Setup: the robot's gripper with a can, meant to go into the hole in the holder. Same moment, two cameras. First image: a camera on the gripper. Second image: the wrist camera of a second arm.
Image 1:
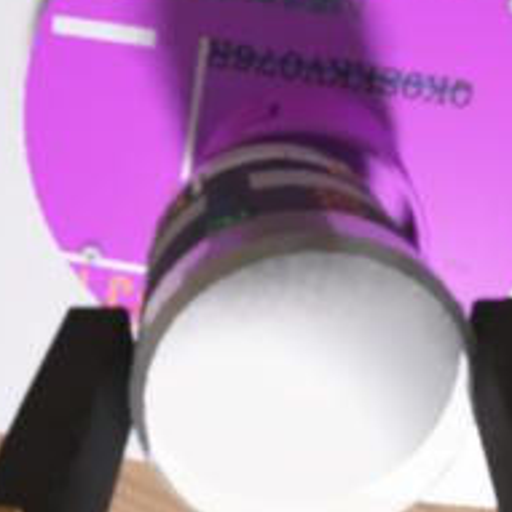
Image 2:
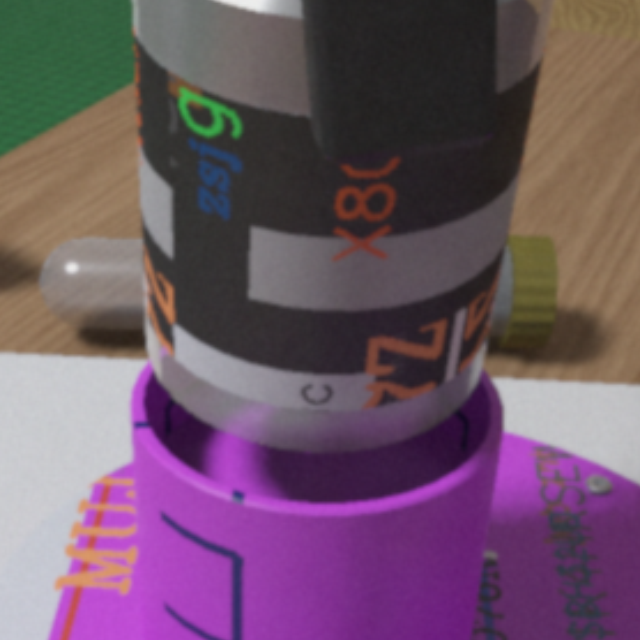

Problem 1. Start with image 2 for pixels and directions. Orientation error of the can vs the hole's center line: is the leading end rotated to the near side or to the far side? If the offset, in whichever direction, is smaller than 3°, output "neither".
Far side

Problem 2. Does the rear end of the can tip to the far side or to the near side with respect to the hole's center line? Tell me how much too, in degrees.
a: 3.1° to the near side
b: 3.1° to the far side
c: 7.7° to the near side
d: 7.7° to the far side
c

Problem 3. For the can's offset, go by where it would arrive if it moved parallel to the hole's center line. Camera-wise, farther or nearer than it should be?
Farther

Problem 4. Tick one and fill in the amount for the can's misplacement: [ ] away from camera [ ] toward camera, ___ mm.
Away from camera, 4.6 mm

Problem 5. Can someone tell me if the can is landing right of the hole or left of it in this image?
It's landing left of it.

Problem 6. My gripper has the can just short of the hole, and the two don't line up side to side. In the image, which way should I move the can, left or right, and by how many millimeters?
Right, 0.7 mm
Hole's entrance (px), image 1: (296, 253)
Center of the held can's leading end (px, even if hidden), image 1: (271, 261)
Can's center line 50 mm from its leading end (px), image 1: (303, 377)
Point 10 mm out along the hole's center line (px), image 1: (295, 270)
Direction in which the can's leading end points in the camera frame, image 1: [-0.15, -0.21, 0.97]
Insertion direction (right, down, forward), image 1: [-0.01, -0.22, 0.98]
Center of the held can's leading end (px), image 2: (313, 348)
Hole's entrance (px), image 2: (316, 396)
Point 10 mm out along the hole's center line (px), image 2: (320, 332)
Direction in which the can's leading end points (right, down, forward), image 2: [-0.02, 0.73, 0.68]
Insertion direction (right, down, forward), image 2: [-0.01, 0.82, 0.58]
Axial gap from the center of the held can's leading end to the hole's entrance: 4.8 mm
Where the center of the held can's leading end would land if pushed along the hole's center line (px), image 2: (312, 377)
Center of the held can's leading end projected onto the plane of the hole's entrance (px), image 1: (272, 253)

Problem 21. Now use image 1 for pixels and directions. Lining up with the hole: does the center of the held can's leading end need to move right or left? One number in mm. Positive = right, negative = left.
+4.7

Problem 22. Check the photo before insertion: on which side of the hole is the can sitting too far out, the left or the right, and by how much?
The left, 4.7 mm
